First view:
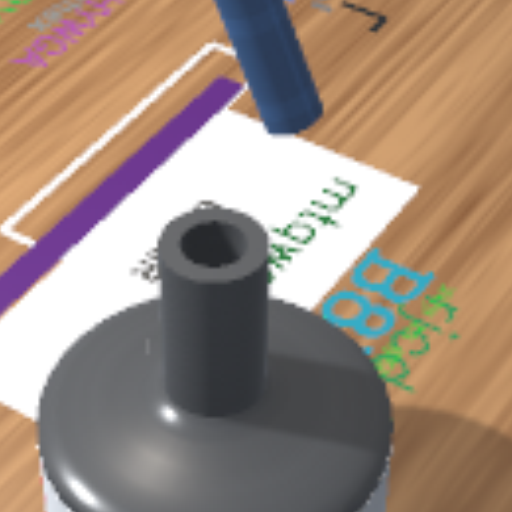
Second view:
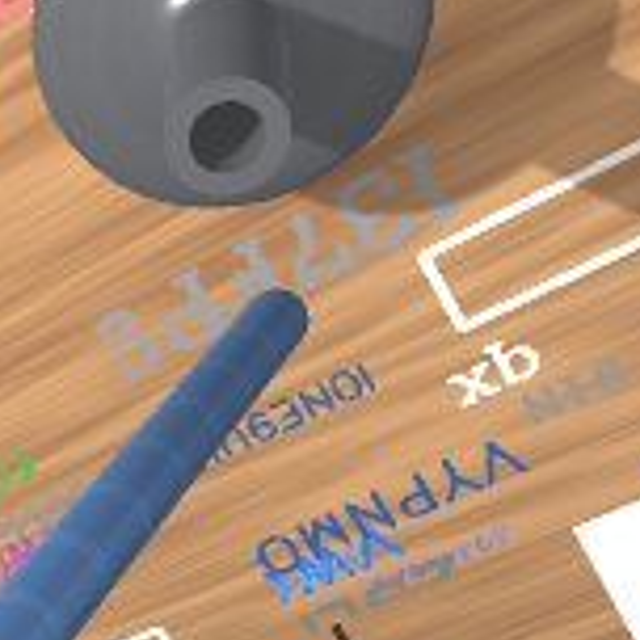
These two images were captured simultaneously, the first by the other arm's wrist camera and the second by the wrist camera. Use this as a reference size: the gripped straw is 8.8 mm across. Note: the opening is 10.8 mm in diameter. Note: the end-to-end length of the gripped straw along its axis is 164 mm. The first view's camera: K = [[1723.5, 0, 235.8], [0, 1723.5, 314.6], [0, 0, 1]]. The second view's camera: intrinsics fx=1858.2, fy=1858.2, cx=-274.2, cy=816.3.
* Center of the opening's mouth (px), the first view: (214, 243)
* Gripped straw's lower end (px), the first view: (294, 117)
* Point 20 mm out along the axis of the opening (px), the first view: (213, 144)
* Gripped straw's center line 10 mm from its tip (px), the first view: (272, 59)
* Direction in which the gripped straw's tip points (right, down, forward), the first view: [0.33, 0.73, 0.60]
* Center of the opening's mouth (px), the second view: (227, 137)
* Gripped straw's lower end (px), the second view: (275, 321)
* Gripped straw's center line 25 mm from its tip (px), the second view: (228, 378)
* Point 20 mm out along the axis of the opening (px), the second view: (226, 203)
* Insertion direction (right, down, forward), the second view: [0.19, -0.70, 0.69]
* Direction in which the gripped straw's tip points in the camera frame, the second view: [0.46, -0.49, 0.74]
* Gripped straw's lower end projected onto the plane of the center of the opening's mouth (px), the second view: (272, 212)
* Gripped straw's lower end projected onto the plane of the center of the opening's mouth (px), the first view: (288, 276)
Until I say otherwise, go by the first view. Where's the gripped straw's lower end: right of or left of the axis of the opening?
Right
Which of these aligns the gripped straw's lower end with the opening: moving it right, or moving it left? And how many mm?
11.7 mm left
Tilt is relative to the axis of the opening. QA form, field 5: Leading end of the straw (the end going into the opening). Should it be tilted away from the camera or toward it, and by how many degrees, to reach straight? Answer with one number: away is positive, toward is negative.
5°
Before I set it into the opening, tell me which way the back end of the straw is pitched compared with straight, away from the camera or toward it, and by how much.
Away from the camera by 5°
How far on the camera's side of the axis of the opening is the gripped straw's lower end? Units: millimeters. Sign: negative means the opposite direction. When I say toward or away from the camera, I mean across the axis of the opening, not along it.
7.2
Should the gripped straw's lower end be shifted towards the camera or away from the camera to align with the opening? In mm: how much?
7.2 mm away
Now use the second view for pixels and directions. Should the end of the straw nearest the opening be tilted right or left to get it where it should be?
left
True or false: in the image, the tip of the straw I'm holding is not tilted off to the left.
True
